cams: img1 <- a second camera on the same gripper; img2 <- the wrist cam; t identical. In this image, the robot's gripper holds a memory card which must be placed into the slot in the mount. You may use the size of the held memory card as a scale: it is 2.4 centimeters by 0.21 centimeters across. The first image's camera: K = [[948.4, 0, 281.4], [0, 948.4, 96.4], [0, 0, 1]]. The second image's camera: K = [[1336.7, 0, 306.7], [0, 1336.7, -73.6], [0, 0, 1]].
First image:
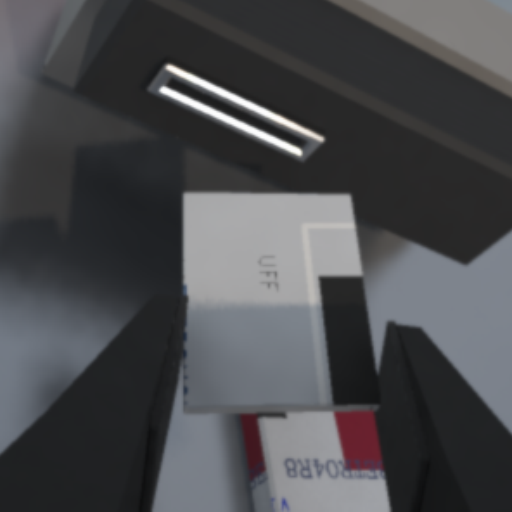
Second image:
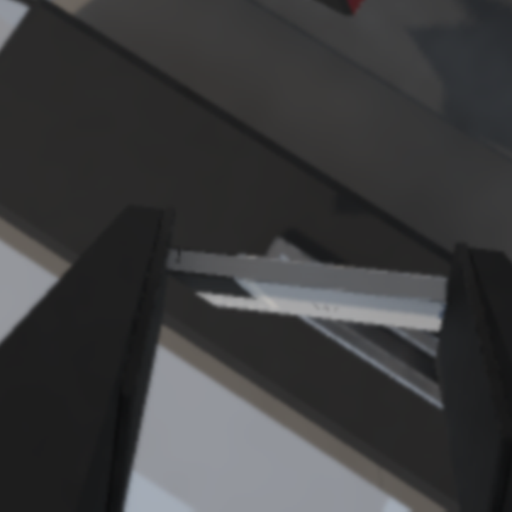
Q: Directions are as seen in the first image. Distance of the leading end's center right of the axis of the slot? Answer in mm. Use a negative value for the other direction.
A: 5.4
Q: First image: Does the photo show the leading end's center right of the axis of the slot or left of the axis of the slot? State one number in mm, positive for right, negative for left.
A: 5.4
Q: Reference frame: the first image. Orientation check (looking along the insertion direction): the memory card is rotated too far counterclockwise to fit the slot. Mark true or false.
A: True
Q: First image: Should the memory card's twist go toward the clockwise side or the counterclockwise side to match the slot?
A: clockwise
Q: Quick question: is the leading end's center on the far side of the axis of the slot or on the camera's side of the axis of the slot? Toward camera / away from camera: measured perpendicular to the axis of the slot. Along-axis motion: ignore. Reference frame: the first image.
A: far side
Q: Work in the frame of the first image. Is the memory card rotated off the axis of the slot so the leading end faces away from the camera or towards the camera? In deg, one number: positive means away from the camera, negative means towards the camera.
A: -3
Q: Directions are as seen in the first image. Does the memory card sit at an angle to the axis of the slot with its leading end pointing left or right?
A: left
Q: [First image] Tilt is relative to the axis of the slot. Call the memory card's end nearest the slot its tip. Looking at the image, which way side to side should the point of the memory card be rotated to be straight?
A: Right
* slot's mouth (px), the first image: (237, 117)
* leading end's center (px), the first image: (267, 197)
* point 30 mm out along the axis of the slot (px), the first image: (220, 277)
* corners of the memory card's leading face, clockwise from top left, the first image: (183, 191), (350, 193), (347, 202), (183, 200)
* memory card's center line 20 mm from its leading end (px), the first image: (276, 321)
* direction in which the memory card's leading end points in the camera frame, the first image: [-0.07, -0.73, 0.68]
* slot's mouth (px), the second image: (365, 325)
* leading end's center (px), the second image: (327, 308)
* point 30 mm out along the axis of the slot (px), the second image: (392, 323)
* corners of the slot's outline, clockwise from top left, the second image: (282, 259), (460, 373), (450, 392), (271, 277)
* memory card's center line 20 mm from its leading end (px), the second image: (314, 288)
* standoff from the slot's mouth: 14.5 mm
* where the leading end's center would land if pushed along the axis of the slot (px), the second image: (319, 310)
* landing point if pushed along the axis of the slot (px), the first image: (272, 126)
